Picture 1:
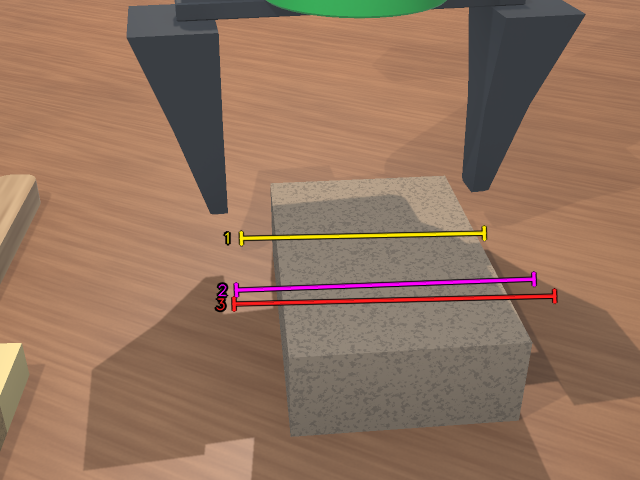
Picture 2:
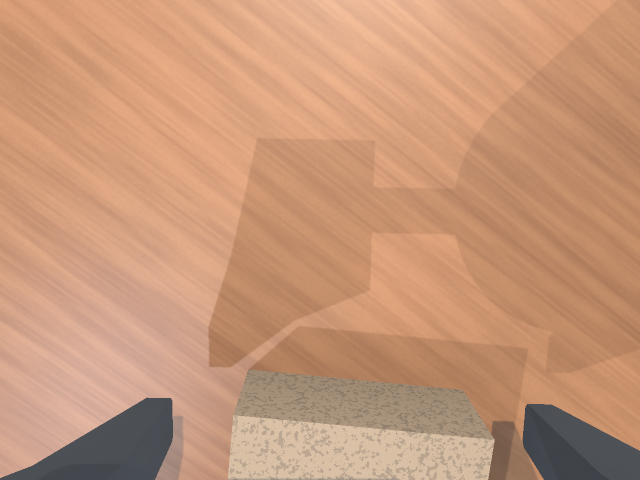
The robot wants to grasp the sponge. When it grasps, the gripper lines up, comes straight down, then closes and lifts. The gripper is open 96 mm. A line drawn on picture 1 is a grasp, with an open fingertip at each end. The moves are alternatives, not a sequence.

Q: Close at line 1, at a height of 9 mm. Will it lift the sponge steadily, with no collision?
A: Yes.

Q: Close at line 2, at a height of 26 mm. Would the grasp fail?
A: No.

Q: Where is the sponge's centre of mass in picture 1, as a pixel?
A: [379, 287]
